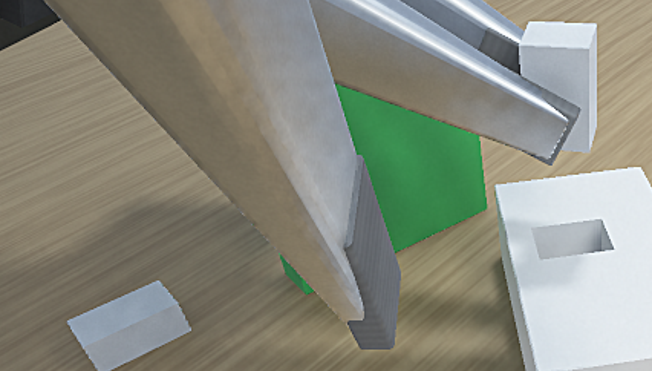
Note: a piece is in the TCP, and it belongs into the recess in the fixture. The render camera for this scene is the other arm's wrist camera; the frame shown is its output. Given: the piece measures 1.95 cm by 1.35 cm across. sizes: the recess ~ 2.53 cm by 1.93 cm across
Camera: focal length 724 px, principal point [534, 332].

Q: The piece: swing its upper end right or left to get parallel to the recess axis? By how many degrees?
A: 0°
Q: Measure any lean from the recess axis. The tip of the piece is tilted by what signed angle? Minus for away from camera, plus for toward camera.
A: -8°
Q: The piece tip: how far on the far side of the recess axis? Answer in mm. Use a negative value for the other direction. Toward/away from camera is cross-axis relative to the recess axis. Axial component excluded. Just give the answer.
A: 3.2
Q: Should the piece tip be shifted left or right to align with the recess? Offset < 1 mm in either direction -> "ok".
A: Right
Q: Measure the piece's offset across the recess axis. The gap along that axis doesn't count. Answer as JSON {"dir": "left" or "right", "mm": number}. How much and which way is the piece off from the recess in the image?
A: {"dir": "left", "mm": 2.3}
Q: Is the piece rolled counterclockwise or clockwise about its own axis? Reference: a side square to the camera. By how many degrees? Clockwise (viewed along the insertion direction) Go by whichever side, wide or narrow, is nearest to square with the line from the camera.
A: Clockwise, 12°
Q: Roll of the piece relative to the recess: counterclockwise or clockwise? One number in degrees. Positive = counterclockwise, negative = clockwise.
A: -21
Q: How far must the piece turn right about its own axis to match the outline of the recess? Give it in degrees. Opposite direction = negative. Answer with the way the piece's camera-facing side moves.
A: 21
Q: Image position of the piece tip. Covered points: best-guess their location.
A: [562, 137]
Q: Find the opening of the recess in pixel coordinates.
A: [571, 238]
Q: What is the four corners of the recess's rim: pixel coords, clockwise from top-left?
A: [530, 228], [601, 218], [614, 249], [539, 259]
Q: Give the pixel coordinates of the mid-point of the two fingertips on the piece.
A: [572, 120]
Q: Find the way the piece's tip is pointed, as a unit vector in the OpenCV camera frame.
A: [0.06, 0.65, 0.76]
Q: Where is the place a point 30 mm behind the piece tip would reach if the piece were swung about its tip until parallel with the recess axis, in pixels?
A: [559, 40]
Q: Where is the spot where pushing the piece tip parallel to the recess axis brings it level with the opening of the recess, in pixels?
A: [564, 233]
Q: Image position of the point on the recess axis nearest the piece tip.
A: [569, 142]
